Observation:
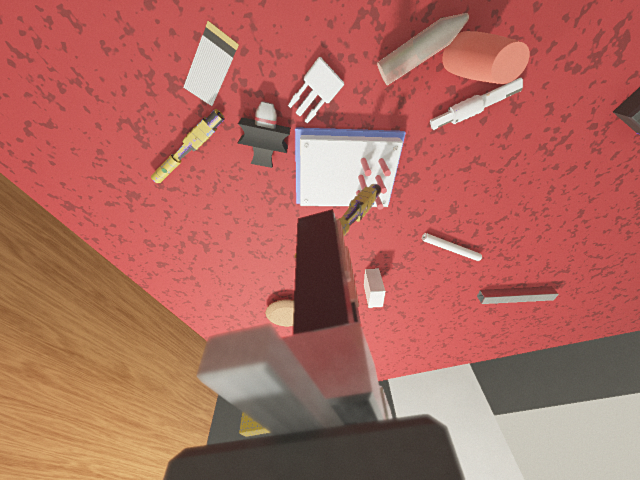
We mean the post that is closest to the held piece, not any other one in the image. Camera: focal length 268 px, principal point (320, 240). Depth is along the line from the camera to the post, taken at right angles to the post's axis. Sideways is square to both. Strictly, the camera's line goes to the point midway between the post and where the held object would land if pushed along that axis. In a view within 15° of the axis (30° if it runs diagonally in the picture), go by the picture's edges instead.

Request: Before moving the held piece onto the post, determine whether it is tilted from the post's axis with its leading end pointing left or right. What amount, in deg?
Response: Right, 24°
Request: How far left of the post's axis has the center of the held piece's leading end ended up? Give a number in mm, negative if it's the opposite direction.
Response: 0.2
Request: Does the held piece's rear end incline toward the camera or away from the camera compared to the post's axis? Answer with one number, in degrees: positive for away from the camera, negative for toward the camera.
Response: -20
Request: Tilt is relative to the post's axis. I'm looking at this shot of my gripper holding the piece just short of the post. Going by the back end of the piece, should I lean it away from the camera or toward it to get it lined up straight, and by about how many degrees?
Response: Away from the camera, 20°
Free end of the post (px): (368, 173)
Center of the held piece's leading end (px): (374, 189)
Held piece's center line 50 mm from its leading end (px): (348, 218)
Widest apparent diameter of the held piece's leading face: 14 px
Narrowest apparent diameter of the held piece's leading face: 13 px
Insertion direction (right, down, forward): [-0.04, -0.63, 0.77]
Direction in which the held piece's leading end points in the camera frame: [0.47, -0.48, 0.74]
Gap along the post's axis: 28.3 mm
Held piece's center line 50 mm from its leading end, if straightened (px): (391, 230)
